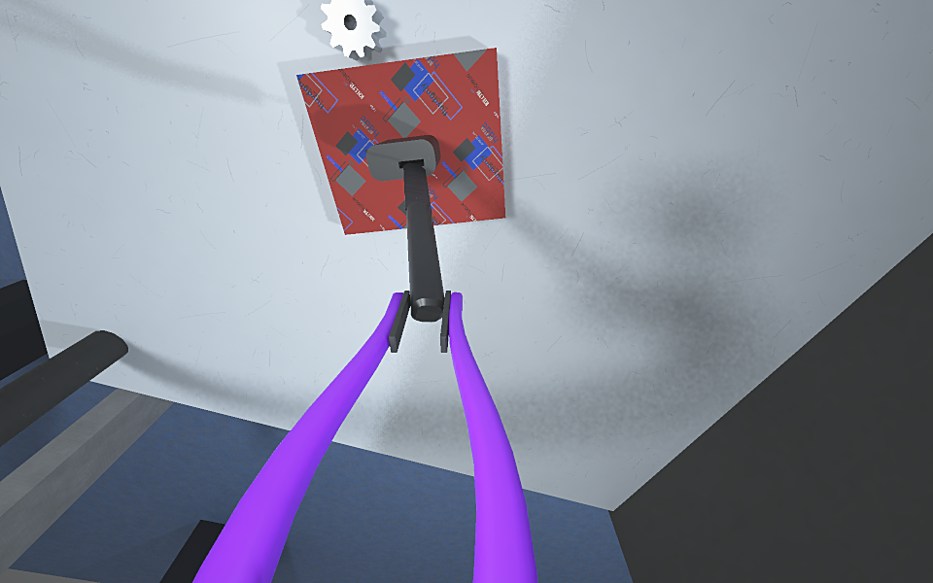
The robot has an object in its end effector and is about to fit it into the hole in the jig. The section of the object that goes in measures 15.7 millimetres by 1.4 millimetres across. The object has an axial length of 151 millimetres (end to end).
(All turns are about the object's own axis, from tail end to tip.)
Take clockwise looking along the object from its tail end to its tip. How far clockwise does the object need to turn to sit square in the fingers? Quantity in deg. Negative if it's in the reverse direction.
-15
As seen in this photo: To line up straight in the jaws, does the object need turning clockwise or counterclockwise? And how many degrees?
15 degrees counterclockwise
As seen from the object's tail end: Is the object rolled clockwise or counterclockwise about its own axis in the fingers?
clockwise
